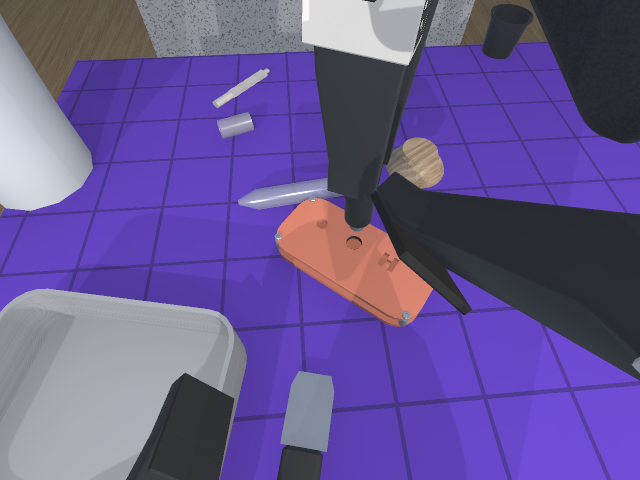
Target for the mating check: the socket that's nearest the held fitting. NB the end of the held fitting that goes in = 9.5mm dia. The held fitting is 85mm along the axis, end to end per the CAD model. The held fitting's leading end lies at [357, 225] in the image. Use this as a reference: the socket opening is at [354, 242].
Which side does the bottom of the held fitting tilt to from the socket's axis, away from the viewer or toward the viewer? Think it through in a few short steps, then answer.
If it were straight, the held fitting would be seen about 35° from end-on
It's seen about 28° from end-on
Its tail end leans 35 - 28 = 7° toward the viewer, so its bottom points away from the viewer
Answer: Away
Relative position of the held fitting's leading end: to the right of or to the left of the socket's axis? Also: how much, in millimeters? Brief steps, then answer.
Bottom at [357, 225], socket at [354, 242]
Gap along the axis ≈ 20.3 mm
Pushed straight in, it lands at [354, 242]
Its miss has a component of 0.1 px to the right
Scale that way ≈ 1.51 px/mm
Offset = 0.1 / 1.51 = 0.1 mm
Answer: Right, 0.1 mm
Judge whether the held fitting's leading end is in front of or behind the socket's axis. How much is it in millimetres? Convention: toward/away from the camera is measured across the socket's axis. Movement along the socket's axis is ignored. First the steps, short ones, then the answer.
Bottom at [357, 225], socket at [354, 242]
Gap along the axis ≈ 20.3 mm
Pushed straight in, it lands at [354, 242]
Its miss has a component of 0.0 px toward the viewer
Scale that way ≈ 1.27 px/mm
Offset = 0.0 / 1.27 = 0.0 mm
Answer: 0.0 mm
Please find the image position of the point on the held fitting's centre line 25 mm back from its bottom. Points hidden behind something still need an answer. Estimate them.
[359, 204]
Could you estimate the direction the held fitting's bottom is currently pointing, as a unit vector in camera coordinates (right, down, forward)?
[0.04, 0.43, 0.90]
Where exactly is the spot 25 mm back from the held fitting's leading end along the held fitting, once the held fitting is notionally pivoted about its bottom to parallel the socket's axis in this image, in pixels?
[361, 199]
